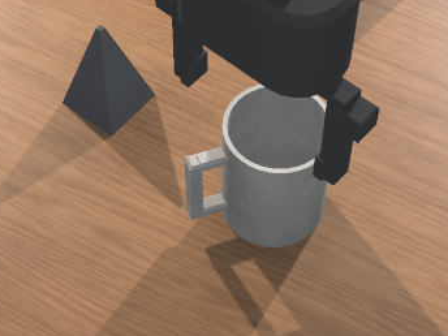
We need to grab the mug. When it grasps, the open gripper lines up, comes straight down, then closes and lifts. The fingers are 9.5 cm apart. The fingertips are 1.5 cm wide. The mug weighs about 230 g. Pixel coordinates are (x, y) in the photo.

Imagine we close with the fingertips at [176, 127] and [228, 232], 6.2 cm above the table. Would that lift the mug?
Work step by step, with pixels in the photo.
Way in: clear.
The fingers overlap it by 2.4 cm from their tips.
Width at the pads: 1.2 cm
Once gripped, the pads press on it head-on.
Weight: about 230 g
Center of mass: [266, 173], 5.1 cm horizontally from the middle of where it's gripped
The pads can hold that.
Answer: Yes
